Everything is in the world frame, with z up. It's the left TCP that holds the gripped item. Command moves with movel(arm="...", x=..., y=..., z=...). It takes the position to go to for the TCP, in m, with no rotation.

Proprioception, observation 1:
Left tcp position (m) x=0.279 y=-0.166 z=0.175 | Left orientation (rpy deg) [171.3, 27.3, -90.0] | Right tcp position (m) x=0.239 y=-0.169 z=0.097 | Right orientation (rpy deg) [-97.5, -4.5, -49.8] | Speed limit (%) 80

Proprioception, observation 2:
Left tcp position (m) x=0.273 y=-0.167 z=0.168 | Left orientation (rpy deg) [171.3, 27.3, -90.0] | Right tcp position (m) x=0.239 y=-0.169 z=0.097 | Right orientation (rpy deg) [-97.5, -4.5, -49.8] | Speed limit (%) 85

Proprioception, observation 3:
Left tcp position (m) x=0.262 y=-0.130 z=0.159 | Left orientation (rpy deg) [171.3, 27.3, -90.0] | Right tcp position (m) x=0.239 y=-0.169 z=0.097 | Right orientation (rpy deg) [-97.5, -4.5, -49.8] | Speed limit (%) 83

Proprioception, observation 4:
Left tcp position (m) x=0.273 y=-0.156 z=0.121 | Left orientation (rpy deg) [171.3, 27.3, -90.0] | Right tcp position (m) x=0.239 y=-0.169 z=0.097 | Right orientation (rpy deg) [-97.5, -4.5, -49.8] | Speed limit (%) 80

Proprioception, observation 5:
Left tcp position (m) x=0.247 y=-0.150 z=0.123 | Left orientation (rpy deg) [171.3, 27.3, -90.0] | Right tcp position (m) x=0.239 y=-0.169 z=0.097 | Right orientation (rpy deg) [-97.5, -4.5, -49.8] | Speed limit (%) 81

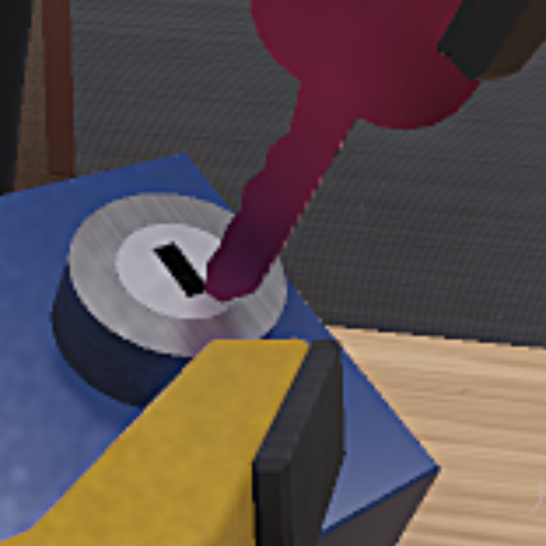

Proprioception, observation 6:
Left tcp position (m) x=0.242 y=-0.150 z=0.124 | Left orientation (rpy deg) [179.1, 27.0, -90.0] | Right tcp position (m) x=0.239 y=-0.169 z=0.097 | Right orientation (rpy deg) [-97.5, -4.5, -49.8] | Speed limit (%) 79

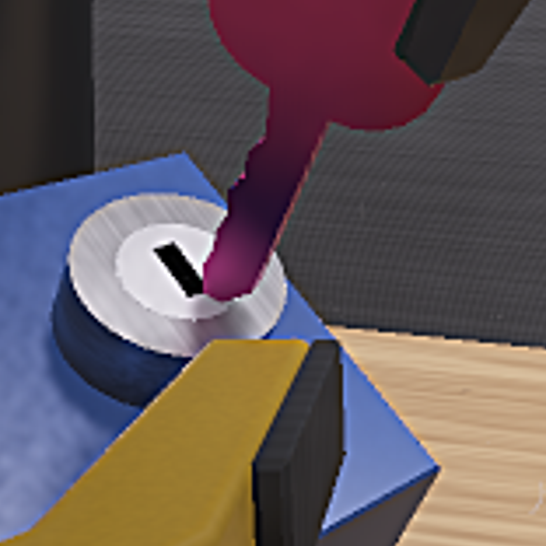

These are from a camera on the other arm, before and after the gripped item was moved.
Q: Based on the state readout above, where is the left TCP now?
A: x=0.242 y=-0.150 z=0.124
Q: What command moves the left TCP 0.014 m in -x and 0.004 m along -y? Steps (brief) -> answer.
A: Now at x=0.242 y=-0.150 z=0.124
Move by x=-0.014 y=-0.004 z=0.000
x: 0.242 - 0.014 = 0.228
y: -0.150 - 0.004 = -0.154
z: 0.124 + 0.000 = 0.124
Final answer: movel(arm="left", x=0.228, y=-0.154, z=0.124)
